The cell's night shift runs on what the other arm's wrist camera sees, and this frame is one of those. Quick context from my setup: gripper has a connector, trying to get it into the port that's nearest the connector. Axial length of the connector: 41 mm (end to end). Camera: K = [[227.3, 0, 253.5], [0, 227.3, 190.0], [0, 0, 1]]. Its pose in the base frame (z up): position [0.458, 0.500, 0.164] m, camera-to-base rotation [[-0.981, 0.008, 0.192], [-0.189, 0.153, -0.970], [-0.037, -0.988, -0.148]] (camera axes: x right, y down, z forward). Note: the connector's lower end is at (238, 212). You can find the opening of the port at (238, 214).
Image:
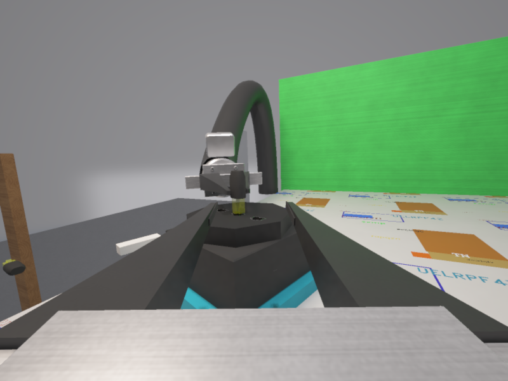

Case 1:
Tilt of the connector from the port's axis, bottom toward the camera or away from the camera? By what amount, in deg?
Toward, 0.3°
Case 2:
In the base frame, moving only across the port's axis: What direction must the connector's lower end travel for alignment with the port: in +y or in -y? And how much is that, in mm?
Can't tell exactly from this view: somewhere between 13.0 mm -y and 1.0 mm -y. A closer look or another angle would help.
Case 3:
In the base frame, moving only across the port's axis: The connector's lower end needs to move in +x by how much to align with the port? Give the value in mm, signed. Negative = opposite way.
1.2
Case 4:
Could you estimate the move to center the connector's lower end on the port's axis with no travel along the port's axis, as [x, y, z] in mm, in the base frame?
[1.2, -2.8, 0.0]
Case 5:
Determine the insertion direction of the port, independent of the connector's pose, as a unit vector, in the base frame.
[0.00, 0.00, -1.00]
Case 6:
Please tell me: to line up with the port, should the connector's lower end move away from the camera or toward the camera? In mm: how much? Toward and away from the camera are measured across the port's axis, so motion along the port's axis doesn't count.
Can't tell exactly from this view: probably between 0.0 mm and 17.0 mm away. I'd look again from closer, or from another side.
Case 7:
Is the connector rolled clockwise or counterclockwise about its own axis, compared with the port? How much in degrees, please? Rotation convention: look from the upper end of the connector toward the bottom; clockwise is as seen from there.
Unclear from this view: somewhere between 9.0° clockwise and 31.0° counterclockwise. A closer look or another angle would help.
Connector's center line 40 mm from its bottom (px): (237, 172)
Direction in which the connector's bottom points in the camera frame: [0.02, 0.99, 0.14]
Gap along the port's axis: 2.2 mm
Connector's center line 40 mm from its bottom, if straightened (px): (236, 172)
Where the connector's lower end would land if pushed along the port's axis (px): (238, 214)
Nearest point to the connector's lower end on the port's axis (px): (238, 211)
